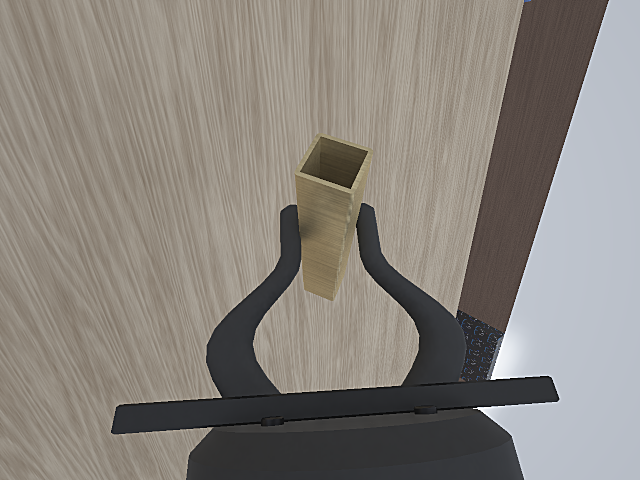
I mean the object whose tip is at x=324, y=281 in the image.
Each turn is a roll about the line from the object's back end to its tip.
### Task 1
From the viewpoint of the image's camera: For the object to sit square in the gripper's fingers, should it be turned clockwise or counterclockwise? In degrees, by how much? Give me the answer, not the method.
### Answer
Counterclockwise, 26.4°
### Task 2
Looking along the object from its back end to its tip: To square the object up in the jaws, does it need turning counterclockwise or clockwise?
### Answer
Counterclockwise
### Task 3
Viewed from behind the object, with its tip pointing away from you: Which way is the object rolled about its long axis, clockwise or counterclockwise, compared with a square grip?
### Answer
Clockwise
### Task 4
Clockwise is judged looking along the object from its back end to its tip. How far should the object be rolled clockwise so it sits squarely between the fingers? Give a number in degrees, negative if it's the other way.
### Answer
-26.4
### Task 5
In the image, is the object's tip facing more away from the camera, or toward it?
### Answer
Away
